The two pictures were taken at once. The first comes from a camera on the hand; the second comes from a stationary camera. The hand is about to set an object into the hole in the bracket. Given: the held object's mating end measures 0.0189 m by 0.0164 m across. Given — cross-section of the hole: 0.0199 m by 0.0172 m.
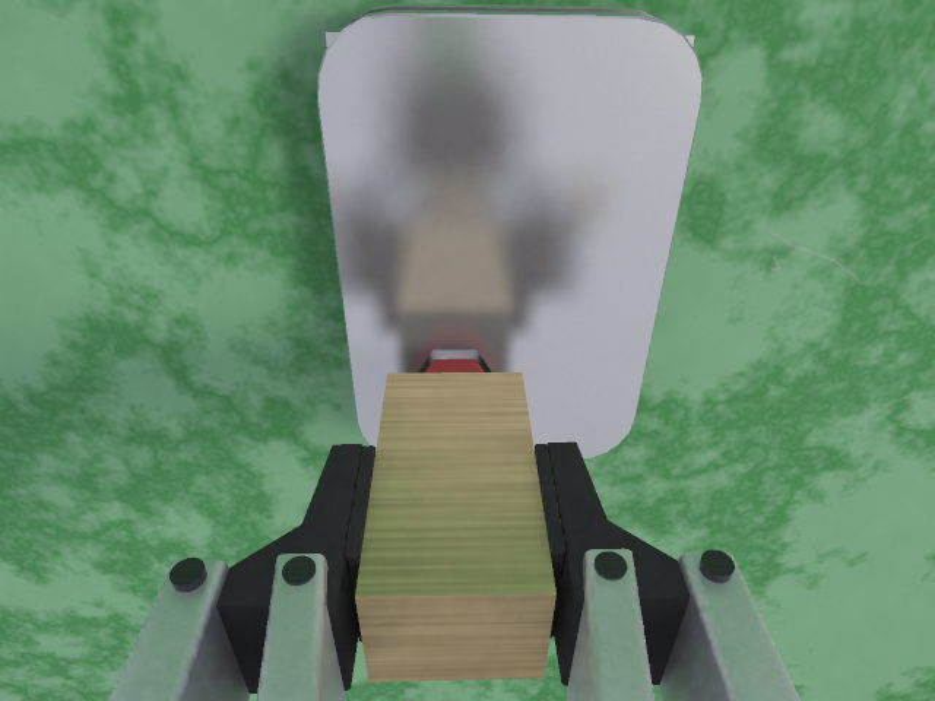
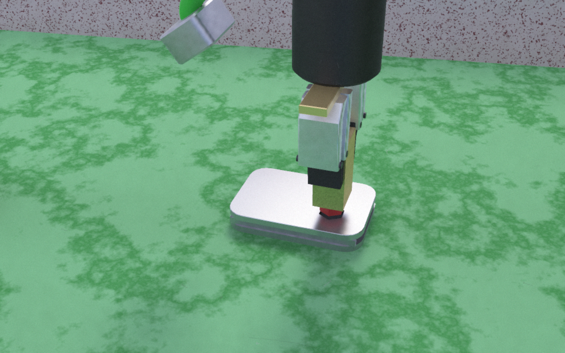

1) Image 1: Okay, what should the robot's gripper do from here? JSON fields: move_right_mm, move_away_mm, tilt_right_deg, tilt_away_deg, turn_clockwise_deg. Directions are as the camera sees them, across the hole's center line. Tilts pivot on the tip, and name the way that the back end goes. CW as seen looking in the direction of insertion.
{"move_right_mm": 0.0, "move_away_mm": 0.0, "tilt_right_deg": 0, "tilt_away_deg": 0, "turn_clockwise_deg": 0}
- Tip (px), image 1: [455, 386]
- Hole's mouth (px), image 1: [455, 379]
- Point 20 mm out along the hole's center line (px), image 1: [455, 436]
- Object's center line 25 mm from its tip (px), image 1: [455, 461]
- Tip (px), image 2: [331, 209]
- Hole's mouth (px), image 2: [331, 212]
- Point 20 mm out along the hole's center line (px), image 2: [332, 189]
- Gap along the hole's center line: 3 mm
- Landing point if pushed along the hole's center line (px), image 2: [331, 212]
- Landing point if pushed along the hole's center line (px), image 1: [455, 379]
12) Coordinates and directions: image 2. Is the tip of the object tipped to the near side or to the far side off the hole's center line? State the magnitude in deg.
0°
